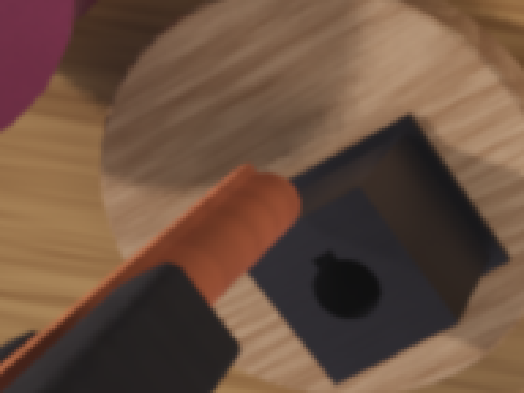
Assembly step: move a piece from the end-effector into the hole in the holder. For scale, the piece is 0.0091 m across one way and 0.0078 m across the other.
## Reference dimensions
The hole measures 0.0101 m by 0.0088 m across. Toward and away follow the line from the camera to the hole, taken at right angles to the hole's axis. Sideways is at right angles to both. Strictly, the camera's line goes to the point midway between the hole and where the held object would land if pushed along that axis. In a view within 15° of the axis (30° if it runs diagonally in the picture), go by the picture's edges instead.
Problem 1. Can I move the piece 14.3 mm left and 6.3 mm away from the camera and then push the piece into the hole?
Not yet. That move goes the wrong way. Move the piece 14.3 mm right and 6.3 mm away from the camera. Then slide it straight in.

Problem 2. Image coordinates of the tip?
(268, 201)

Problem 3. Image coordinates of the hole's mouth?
(347, 289)

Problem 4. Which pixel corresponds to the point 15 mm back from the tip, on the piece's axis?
(206, 259)

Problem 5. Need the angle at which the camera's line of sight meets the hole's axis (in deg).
35°

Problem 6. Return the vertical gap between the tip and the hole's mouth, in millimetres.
3.9 mm

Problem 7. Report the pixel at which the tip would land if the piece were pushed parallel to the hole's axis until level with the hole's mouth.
(280, 188)

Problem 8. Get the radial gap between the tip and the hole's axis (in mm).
15.6 mm
